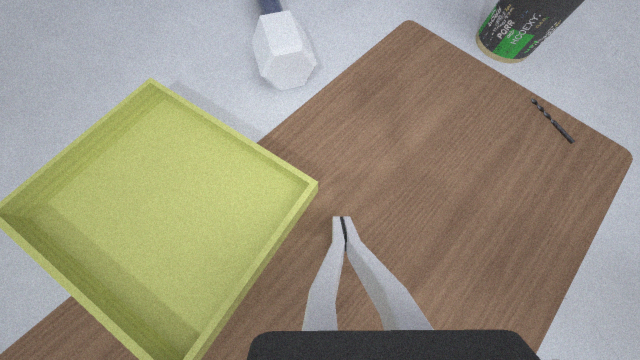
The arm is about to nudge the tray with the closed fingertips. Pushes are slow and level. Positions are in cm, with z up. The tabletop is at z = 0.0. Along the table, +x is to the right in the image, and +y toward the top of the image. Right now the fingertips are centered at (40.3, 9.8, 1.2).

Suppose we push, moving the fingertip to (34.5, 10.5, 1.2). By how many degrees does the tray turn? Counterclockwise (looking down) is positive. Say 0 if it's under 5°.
0

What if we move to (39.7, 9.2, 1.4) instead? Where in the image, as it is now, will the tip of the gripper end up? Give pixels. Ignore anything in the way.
(332, 234)
